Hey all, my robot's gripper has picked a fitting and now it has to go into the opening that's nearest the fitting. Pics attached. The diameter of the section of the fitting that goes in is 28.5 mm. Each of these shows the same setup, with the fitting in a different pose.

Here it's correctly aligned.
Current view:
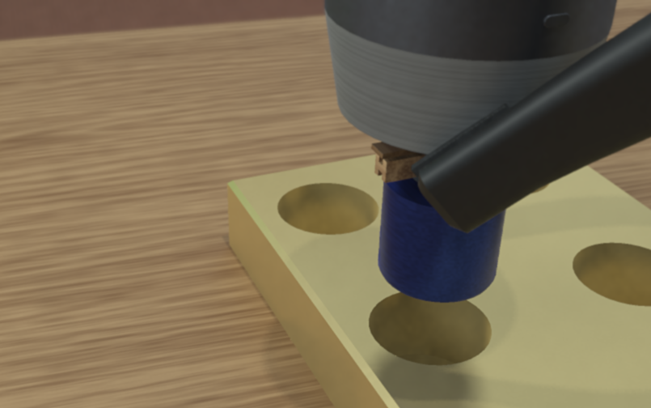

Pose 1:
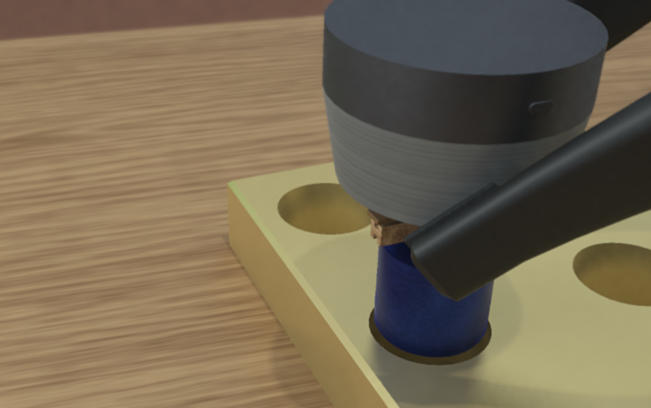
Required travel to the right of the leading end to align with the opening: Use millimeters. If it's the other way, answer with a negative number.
0.1
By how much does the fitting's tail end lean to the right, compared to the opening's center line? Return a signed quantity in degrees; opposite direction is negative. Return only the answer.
0.0
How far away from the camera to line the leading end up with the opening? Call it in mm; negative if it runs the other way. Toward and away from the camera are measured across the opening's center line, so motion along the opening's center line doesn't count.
-0.7
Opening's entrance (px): (429,325)

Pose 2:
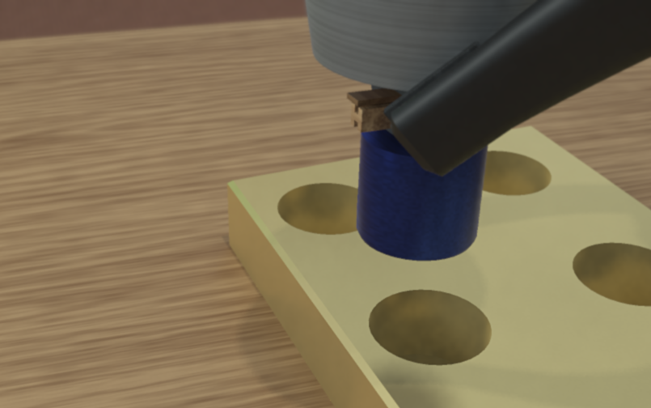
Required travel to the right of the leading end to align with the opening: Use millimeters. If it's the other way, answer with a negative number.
5.7
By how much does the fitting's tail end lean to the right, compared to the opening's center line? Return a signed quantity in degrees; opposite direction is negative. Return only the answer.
-0.5
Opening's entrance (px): (429,325)

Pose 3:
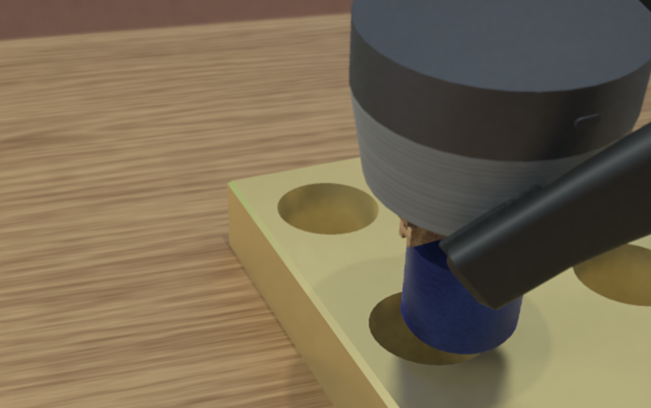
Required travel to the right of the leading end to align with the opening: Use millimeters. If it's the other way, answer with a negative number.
-6.7
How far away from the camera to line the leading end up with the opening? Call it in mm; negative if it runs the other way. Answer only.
2.7
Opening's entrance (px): (429,325)

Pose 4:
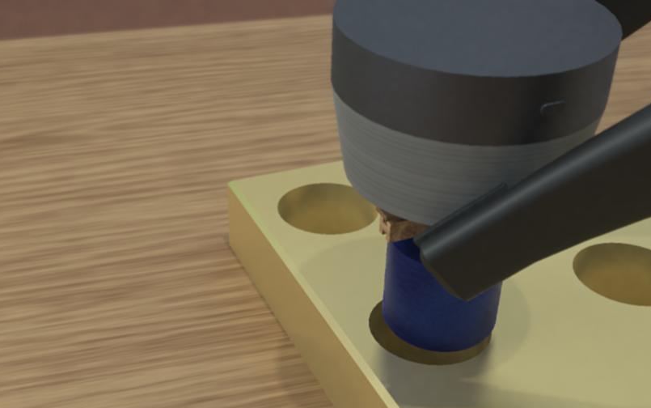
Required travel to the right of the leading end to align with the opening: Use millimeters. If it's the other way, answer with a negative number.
-1.8
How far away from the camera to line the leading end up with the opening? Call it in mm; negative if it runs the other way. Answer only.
-1.4
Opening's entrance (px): (429,325)

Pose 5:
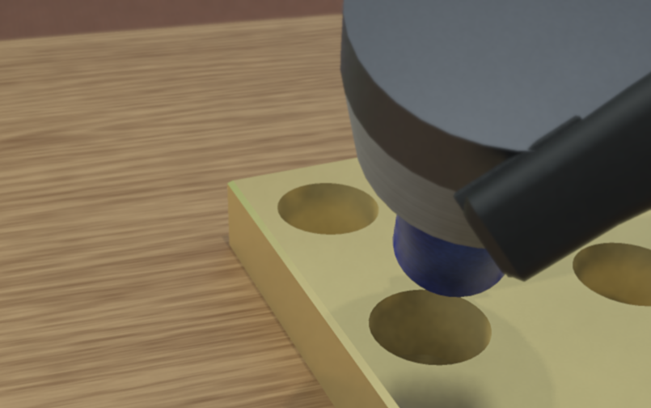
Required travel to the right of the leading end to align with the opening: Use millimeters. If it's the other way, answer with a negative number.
-3.0
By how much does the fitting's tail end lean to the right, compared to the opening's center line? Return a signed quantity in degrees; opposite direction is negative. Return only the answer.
4.3
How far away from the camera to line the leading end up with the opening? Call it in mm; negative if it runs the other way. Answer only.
-0.7
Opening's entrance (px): (429,325)
